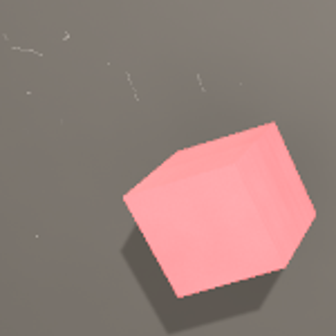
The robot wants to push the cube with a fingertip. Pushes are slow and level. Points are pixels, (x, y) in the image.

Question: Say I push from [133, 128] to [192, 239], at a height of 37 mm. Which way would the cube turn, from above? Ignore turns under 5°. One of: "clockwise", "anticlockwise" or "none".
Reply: anticlockwise

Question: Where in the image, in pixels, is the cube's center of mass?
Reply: [228, 206]

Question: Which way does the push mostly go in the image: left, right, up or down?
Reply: down
